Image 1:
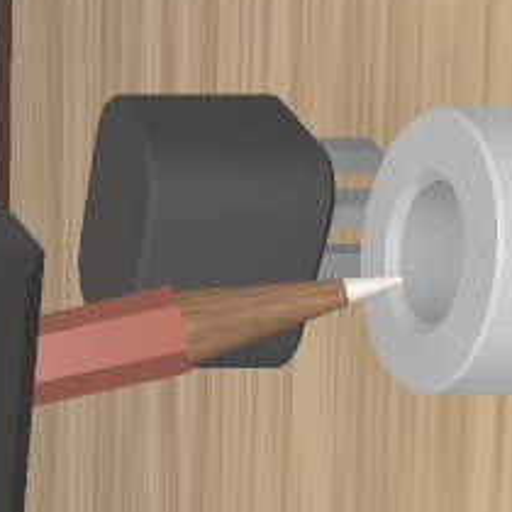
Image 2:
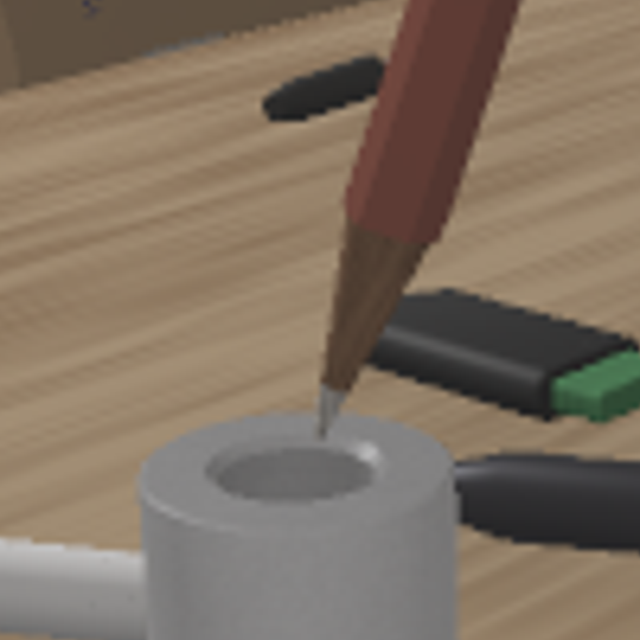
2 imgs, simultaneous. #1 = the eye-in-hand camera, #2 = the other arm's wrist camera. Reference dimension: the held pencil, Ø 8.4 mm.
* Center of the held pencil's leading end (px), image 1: (401, 279)
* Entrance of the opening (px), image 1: (422, 252)
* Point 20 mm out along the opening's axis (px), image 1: (199, 252)
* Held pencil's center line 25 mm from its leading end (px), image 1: (118, 342)
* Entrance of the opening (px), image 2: (296, 466)
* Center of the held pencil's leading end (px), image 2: (317, 438)
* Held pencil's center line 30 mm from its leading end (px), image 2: (432, 97)
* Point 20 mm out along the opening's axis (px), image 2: (285, 230)
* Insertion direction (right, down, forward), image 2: [0.05, 0.99, 0.16]
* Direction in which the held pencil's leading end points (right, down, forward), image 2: [-0.29, 0.94, 0.19]
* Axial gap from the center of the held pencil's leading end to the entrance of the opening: 1.8 mm
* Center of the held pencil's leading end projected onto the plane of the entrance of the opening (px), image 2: (318, 458)
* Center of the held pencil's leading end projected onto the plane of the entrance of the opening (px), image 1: (420, 279)
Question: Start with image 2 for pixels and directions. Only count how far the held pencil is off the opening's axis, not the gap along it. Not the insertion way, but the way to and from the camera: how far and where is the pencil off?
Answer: 1.5 mm too far from the camera
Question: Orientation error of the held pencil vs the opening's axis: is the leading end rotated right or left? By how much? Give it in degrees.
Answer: Left, 20 deg
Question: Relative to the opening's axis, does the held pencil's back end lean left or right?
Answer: Right
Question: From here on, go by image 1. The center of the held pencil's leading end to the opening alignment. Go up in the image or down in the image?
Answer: Up
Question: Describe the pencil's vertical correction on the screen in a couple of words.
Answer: Move it up
